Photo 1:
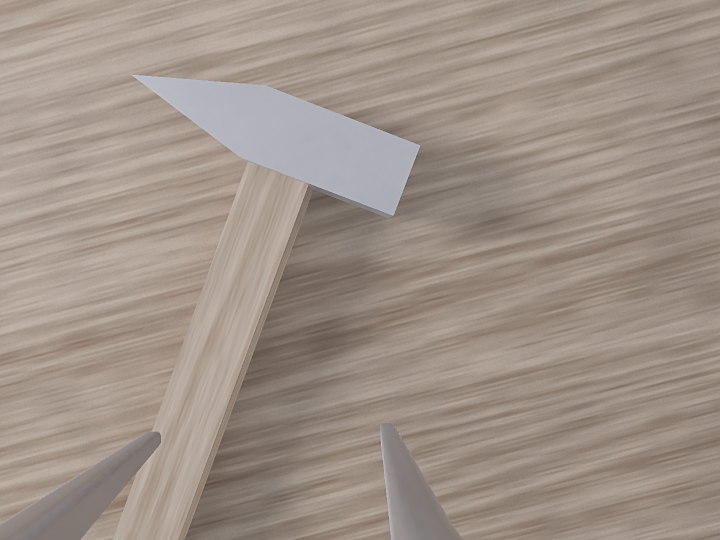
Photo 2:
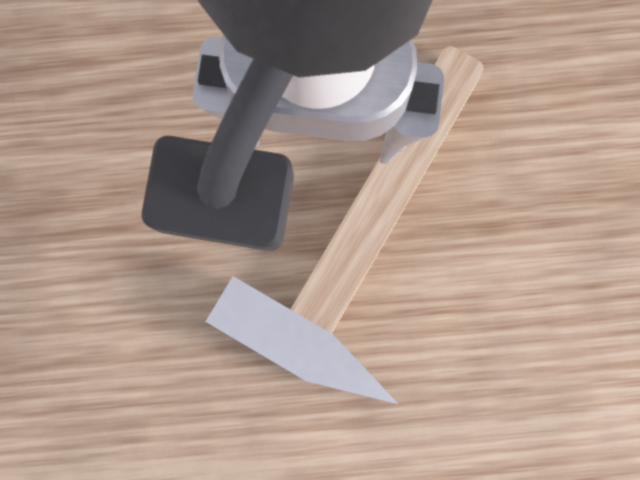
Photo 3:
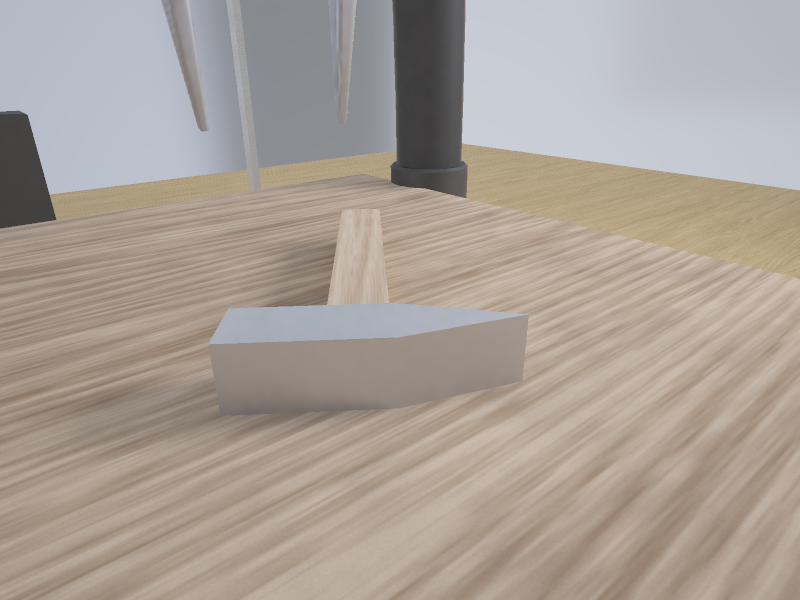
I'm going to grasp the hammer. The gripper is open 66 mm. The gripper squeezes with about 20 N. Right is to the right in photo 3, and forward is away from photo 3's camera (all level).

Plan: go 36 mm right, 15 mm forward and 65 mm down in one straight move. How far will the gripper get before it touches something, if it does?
All the way
